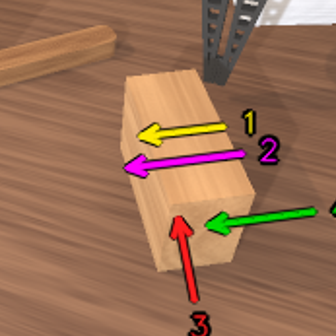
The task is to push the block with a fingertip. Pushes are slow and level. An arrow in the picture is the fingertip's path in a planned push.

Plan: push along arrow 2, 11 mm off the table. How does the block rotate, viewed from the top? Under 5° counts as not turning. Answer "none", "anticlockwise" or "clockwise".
anticlockwise
